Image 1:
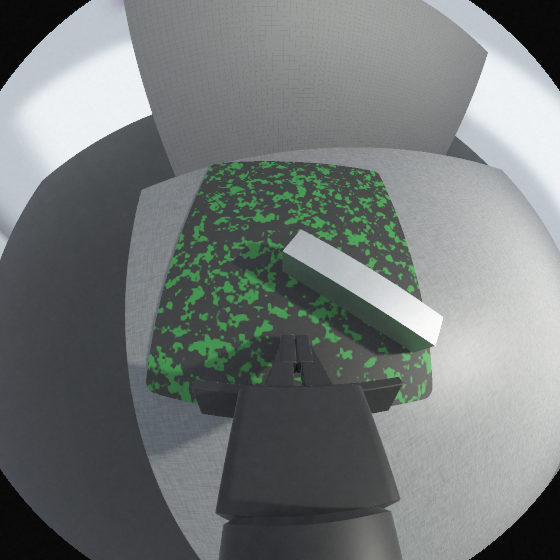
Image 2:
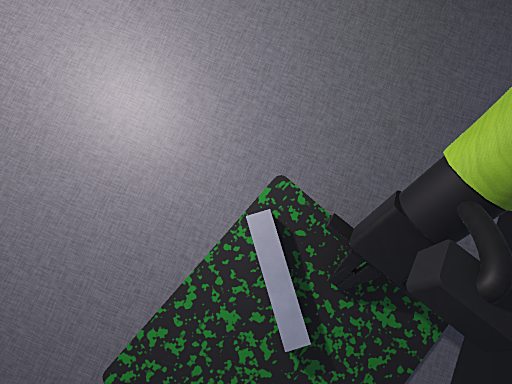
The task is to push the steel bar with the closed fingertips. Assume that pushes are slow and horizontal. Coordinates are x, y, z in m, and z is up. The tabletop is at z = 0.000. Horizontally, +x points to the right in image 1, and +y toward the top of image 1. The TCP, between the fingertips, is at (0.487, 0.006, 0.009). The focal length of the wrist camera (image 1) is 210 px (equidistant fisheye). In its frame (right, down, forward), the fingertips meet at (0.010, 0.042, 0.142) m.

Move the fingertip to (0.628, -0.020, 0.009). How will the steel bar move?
It slides along with almost no turn.

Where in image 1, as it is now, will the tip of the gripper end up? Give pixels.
(453, 355)

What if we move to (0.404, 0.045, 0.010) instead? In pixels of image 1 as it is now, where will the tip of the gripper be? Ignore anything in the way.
(189, 288)

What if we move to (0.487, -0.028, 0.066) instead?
(305, 396)

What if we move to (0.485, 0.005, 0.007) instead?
(291, 342)
